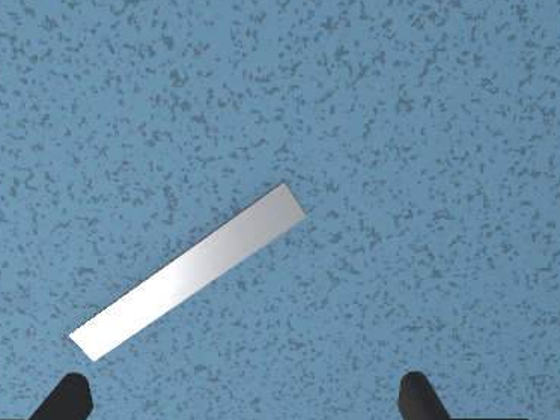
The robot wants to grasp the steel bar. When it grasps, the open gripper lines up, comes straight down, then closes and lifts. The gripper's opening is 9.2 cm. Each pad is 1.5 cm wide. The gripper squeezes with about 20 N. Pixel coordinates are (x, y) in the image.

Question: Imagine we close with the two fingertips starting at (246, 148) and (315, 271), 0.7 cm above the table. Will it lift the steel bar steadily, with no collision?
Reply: No
